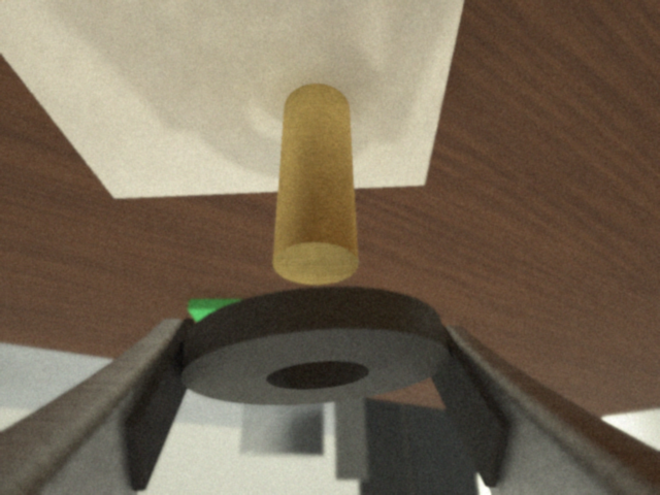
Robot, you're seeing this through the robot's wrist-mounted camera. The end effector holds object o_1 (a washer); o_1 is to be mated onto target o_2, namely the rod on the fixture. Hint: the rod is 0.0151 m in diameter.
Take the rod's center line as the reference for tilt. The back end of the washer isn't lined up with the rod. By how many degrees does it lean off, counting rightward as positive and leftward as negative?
+4°

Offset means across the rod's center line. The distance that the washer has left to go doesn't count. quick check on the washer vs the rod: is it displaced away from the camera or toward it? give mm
away from the camera, 5.9 mm
